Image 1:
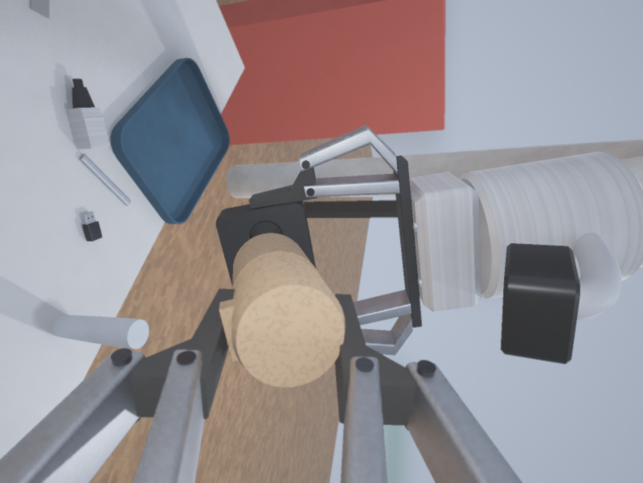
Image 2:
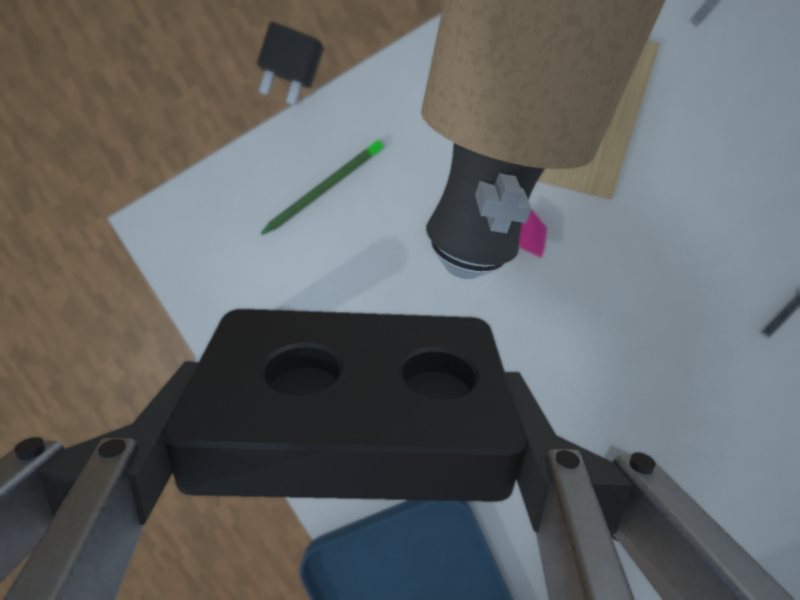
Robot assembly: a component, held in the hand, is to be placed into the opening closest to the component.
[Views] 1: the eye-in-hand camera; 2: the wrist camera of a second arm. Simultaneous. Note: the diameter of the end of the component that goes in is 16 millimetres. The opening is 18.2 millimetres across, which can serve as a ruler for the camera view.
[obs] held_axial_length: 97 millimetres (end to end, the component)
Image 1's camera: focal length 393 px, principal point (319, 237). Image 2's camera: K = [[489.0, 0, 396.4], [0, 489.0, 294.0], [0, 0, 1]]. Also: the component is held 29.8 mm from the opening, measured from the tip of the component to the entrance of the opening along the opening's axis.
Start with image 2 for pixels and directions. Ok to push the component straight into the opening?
No. Tilt the component's rear end 8° left and 6° away from the camera, pivoting on its tip. Shift the component 2.1 mm left. Then slide it straight in.
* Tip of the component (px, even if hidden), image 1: (265, 253)
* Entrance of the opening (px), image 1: (266, 237)
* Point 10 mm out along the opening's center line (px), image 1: (265, 243)
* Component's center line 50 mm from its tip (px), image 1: (274, 283)
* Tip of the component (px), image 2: (462, 267)
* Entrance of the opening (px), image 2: (439, 371)
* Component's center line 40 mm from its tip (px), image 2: (526, 71)
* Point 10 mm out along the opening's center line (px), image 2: (443, 338)
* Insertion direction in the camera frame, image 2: [-0.05, 0.85, 0.52]
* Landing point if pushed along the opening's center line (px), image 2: (447, 374)
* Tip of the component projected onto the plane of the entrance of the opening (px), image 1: (267, 233)
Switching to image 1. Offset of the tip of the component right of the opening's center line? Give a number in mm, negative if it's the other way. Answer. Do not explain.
0.5
